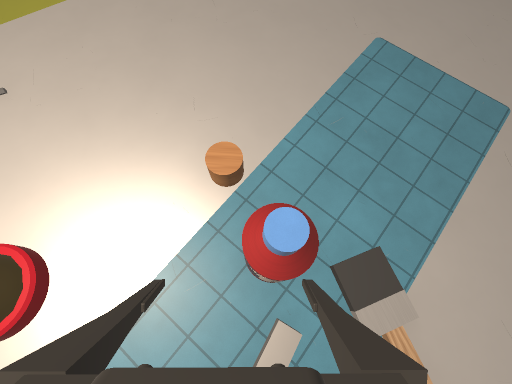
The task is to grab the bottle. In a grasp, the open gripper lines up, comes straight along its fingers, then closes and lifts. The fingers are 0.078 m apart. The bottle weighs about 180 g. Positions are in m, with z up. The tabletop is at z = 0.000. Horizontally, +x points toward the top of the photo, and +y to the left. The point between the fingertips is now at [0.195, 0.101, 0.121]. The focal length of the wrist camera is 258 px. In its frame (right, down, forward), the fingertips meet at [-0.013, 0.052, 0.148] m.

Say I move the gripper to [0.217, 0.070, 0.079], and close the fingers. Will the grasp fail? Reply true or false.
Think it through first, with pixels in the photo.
Open fingertips: [227, 252] and [329, 253]
Their height above the table: 0.079 m
Way in: clear.
The fingers overlap it by 0.022 m from their tips.
Width at the pads: 0.054 m
Once gripped, the pads press on it about 20° from head-on.
Weight: about 180 g
Center of mass: [276, 246]
The pads can hold that.
Answer: false
